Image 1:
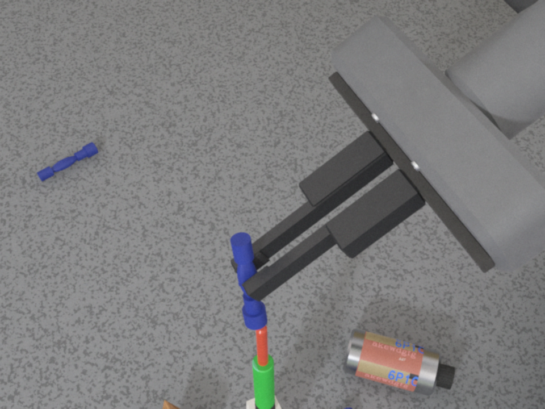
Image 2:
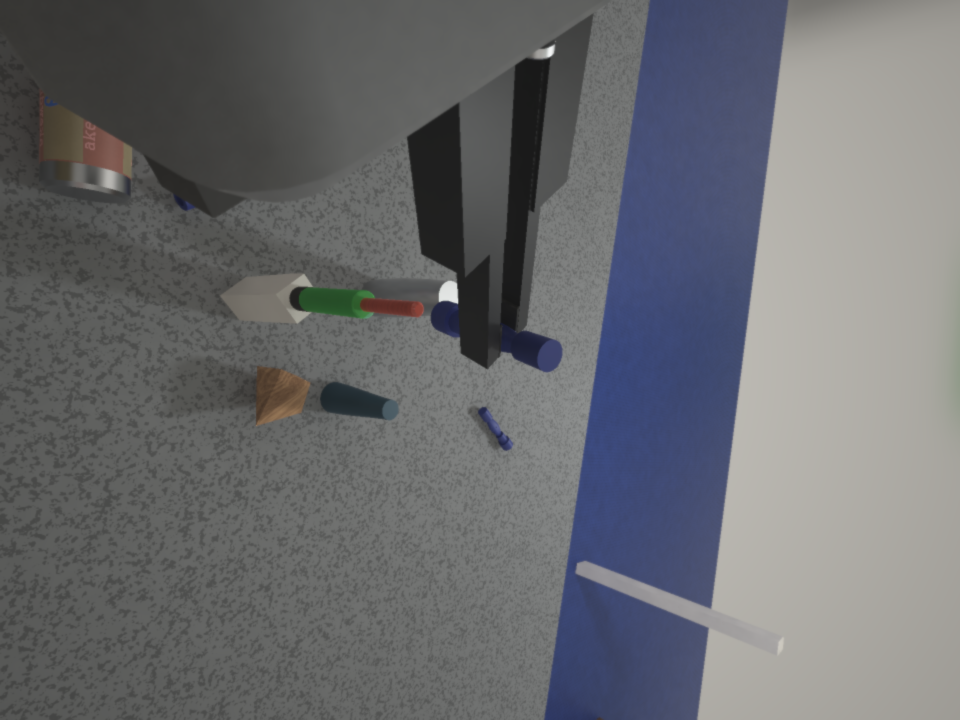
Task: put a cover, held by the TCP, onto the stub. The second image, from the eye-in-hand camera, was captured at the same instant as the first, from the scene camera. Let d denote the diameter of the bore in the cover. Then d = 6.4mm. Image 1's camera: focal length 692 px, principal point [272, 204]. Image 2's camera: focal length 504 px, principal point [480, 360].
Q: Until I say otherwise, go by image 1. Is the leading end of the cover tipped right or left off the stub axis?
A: Right

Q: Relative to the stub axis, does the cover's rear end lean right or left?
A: Left

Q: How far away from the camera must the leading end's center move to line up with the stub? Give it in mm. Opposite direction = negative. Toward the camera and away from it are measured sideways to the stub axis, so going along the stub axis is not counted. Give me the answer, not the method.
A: 2.7

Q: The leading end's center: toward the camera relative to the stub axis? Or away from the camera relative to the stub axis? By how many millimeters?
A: Toward, 2.7 mm

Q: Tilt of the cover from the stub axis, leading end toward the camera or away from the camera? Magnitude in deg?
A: Toward, 10.2 degrees
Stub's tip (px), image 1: [261, 327]
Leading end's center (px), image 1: [256, 321]
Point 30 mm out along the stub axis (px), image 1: [259, 296]
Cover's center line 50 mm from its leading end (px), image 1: [242, 251]
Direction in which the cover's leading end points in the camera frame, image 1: [0.11, 0.77, 0.63]
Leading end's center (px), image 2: [444, 316]
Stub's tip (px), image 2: [419, 309]
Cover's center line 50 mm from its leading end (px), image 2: [532, 349]
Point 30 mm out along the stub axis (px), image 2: [473, 314]
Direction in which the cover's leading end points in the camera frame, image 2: [-0.58, -0.26, 0.77]
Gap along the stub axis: 11.0 mm
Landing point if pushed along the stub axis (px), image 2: [425, 314]
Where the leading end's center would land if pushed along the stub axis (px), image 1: [256, 332]

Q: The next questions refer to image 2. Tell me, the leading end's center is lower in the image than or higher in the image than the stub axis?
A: Lower
